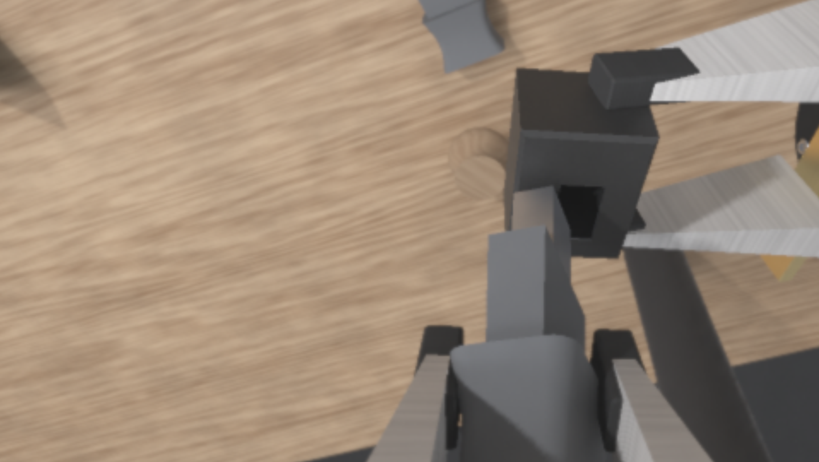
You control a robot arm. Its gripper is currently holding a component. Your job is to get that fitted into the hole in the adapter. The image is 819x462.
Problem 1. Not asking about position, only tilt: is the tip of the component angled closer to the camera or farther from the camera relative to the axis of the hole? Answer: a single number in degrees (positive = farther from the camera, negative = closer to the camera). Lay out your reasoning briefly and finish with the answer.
If it were straight, the component would be seen about 43° from end-on
It's seen about 50° from end-on
Its back end leans 50 - 43 = 7° farther from the camera, so its tip points closer to the camera
So: -7

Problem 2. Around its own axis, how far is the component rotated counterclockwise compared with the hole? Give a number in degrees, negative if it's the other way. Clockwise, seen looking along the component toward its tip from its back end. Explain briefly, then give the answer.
Across its tip, its midline runs from (525, 213) to (561, 207)
Matched to the hole, that would run from (524, 208) to (561, 212)
So it's rolled about 23° counterclockwise
So: +23

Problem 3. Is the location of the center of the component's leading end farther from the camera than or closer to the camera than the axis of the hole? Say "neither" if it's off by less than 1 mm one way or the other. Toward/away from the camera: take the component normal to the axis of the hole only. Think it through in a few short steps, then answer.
Tip at (543, 210), hole at (576, 214)
Gap along the axis ≈ 2.4 mm
Pushed straight in, it lands at (542, 203)
Its miss has a component of 15.1 px closer to the camera
Scale that way ≈ 3.04 px/mm
Offset = 15.1 / 3.04 = 5.0 mm
So: closer

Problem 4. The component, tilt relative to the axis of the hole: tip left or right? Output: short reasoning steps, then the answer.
Tip at (543, 210)
50 mm back along its center line: (539, 413)
If it were straight, that would be at (561, 400)
The difference has a component of 24.7 px left
At about 5.38 px/mm, that's 24.7 / 5.38 = 4.6 mm
Its back end leans asin(4.6 / 50) = 5° that way, so its tip points right
So: right

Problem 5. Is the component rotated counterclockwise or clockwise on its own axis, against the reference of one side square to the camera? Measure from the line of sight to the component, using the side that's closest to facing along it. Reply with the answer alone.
counterclockwise

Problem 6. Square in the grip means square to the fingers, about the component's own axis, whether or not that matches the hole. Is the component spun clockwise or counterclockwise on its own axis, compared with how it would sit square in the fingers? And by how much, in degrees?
counterclockwise, 20°
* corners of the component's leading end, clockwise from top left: (515, 192), (552, 185), (569, 227), (534, 233)
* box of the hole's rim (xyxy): [550, 186, 604, 239]
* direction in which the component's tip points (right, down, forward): [0.04, -0.84, 0.54]
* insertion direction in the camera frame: [-0.04, -0.77, 0.63]
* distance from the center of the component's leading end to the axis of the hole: 9.3 mm
